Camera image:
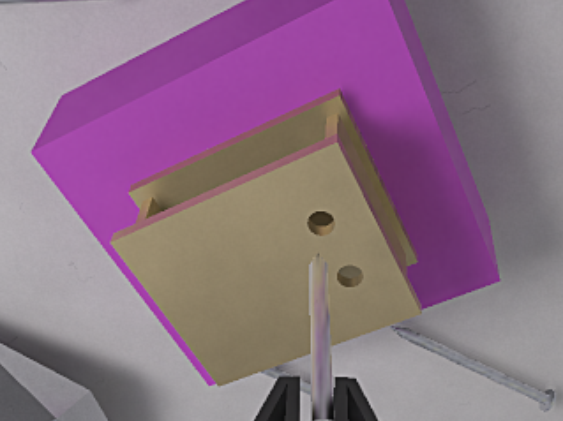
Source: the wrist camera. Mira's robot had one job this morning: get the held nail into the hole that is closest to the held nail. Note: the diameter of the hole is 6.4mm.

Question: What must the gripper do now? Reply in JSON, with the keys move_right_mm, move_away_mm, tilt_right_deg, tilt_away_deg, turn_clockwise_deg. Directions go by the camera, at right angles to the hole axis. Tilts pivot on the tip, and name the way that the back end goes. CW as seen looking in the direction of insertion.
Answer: {"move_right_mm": 0.2, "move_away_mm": 0.3, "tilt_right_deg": -2, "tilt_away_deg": 7, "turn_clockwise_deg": 0}
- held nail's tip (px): (318, 254)
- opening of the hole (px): (321, 223)
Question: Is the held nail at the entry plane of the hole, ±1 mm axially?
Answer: no
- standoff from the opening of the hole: 13 mm
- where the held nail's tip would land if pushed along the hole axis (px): (320, 222)
